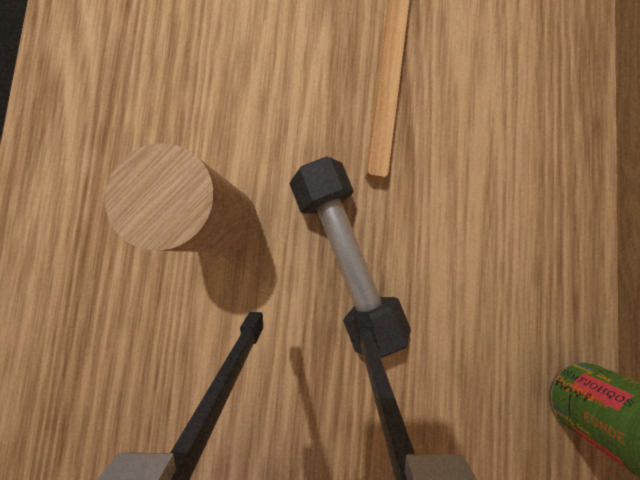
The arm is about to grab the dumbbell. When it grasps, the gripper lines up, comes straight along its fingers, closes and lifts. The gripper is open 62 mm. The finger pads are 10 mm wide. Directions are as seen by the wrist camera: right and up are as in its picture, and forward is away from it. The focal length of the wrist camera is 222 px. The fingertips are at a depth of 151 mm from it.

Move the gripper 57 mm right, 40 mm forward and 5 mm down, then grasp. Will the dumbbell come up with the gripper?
No

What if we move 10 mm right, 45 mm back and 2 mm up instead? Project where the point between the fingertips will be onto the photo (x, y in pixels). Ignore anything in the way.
(324, 349)
